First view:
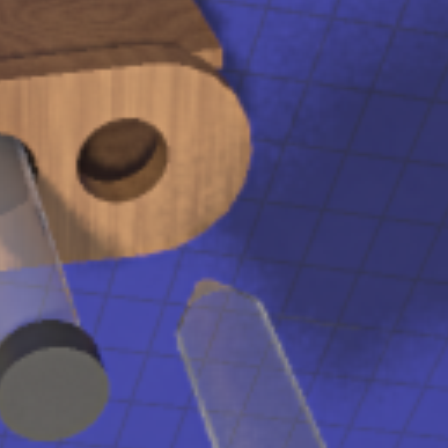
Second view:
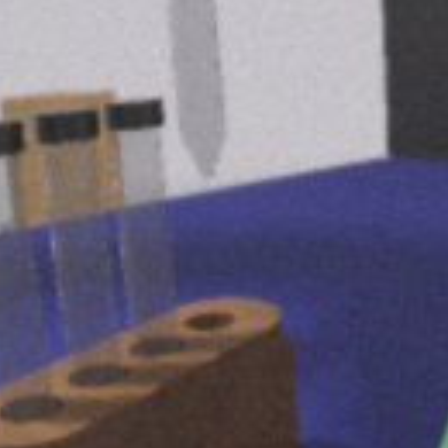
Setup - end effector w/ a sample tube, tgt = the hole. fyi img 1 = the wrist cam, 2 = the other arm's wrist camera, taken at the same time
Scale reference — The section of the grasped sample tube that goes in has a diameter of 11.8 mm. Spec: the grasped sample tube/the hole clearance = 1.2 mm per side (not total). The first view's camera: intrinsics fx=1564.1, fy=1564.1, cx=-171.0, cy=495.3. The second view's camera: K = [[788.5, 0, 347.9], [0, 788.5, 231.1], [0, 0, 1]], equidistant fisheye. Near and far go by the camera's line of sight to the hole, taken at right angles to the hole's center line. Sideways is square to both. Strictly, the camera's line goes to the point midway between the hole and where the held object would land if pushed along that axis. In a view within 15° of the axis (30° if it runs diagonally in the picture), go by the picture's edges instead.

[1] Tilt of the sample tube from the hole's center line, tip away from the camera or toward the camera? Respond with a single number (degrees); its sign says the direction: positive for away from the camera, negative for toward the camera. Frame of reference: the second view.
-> 1

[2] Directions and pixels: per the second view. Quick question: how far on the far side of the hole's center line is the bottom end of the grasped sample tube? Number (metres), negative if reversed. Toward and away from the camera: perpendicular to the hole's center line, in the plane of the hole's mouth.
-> 0.003

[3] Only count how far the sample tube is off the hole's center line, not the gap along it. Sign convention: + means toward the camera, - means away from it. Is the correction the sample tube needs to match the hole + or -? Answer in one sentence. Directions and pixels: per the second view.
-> The correction is +.

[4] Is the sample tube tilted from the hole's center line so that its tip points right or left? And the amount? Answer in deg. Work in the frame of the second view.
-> right, 2°

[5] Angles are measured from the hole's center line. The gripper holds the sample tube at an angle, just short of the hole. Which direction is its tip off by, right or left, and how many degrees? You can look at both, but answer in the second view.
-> Right, 2 degrees

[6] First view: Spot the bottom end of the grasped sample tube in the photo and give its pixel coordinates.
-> (205, 288)

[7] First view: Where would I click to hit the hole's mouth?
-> (122, 161)

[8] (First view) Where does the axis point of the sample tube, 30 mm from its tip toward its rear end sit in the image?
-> (255, 414)

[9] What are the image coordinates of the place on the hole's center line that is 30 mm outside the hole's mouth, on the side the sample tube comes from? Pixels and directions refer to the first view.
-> (163, 258)

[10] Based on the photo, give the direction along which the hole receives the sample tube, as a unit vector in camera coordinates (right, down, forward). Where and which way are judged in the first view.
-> [-0.05, -0.62, 0.78]

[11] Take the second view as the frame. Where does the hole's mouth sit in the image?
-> (209, 321)

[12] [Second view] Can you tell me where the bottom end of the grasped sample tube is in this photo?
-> (208, 175)

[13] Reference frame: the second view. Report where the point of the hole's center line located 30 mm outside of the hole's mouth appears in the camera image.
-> (199, 209)

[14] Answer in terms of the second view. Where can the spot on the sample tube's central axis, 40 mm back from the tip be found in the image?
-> (192, 18)

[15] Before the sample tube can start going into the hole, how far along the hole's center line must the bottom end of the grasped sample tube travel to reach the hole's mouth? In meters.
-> 0.038 m

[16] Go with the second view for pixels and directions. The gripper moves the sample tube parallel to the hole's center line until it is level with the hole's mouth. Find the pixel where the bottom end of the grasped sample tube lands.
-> (220, 317)

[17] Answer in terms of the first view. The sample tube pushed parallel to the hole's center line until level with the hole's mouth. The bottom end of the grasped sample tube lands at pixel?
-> (148, 161)
